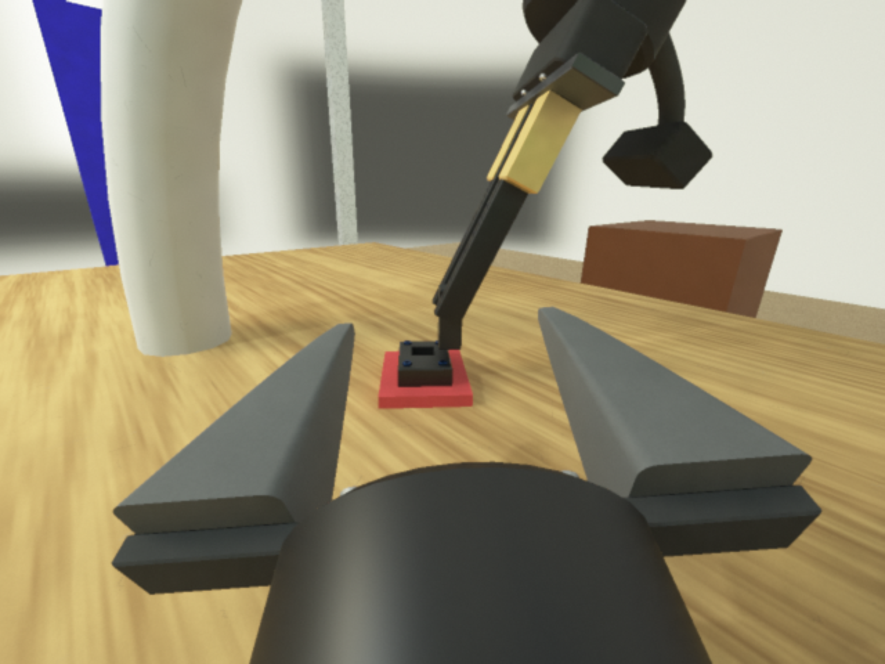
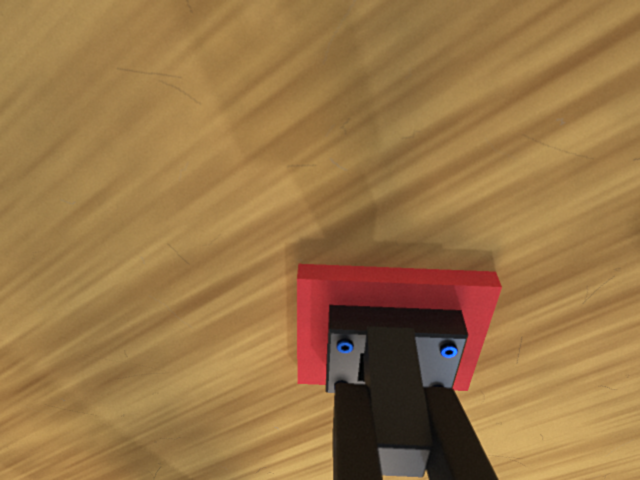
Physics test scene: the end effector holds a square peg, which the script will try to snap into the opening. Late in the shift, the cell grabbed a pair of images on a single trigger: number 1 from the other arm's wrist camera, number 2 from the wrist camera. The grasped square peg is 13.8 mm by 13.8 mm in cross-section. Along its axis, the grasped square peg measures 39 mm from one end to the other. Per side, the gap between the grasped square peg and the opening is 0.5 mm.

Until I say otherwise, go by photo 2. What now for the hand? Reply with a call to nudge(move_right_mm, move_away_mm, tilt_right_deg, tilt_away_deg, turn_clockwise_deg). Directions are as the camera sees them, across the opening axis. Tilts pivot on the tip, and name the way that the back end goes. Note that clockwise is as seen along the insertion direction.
nudge(-2.9, 16.5, 0, 0, 0)
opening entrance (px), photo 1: (422, 351)
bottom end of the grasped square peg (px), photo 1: (449, 346)
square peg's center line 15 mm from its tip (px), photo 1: (449, 324)
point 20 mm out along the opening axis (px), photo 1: (422, 321)
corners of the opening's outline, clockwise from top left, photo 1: (411, 346), (433, 346), (435, 355), (411, 355)
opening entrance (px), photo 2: (381, 368)
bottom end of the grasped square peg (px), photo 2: (387, 341)
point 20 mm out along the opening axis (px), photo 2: (385, 422)
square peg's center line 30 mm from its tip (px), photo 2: (396, 430)
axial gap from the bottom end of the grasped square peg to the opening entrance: 3.1 mm
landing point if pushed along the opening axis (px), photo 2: (387, 333)
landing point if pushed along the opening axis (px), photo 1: (449, 350)
